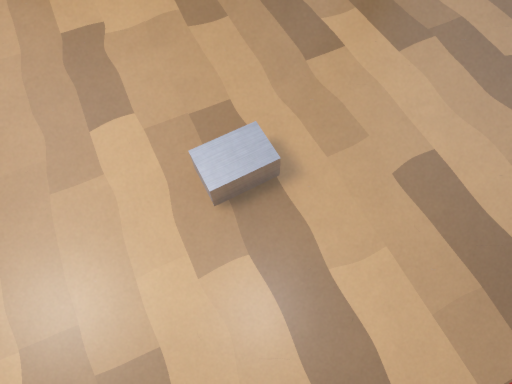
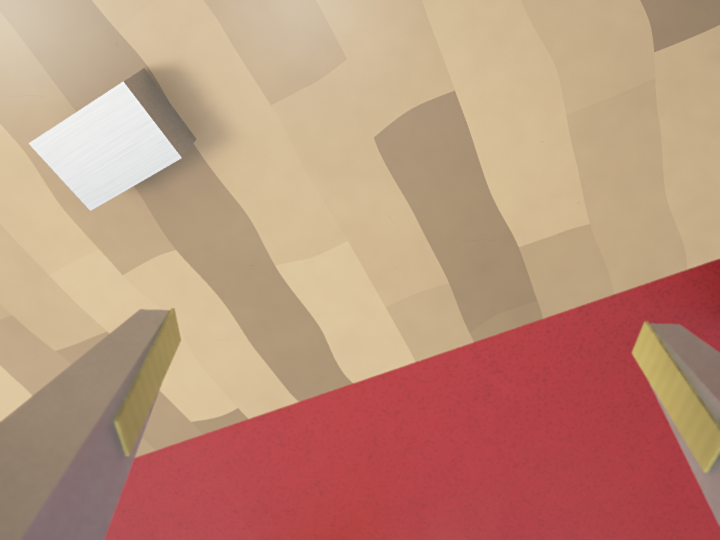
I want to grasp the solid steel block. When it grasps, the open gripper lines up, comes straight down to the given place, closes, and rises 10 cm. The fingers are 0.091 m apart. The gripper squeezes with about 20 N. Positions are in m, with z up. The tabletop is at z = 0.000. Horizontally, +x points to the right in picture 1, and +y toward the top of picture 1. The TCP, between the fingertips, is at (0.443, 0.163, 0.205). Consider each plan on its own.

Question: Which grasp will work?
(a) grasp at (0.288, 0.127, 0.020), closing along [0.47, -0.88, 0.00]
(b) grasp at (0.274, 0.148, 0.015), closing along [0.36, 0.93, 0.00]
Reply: (a)

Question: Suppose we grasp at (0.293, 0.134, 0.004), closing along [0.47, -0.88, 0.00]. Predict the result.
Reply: It's held firmly, and lifts cleanly.

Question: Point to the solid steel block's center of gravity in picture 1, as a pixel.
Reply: (235, 163)
